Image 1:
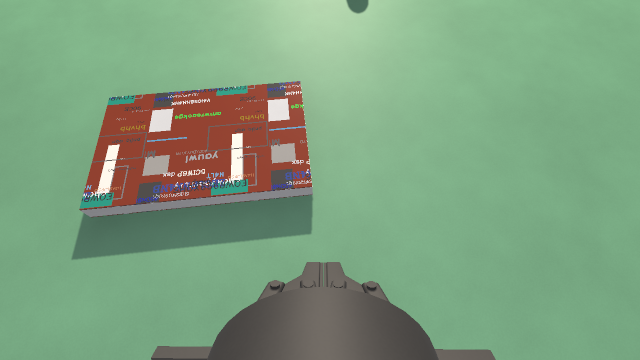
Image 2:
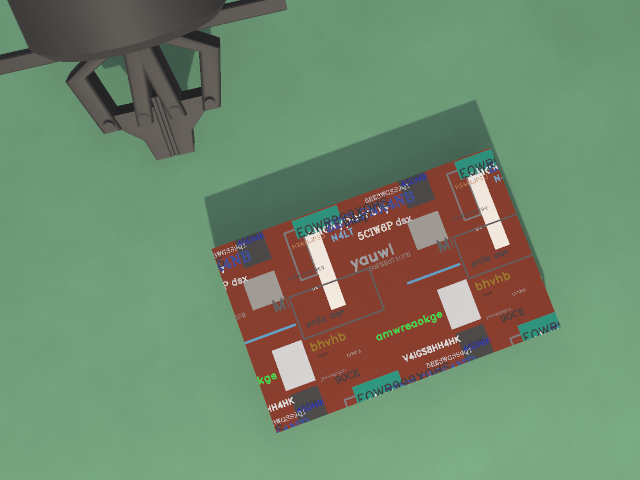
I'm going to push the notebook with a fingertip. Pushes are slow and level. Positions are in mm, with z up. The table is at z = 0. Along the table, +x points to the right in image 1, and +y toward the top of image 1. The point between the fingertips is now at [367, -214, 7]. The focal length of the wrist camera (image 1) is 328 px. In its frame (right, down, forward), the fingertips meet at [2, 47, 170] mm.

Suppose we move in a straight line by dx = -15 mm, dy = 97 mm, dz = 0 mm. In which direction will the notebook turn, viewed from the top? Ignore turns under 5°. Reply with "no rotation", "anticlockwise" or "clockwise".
anticlockwise

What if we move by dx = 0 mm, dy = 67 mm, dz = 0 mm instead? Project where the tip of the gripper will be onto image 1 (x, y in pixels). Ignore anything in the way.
[322, 161]

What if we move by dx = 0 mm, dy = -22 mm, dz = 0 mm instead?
[323, 315]
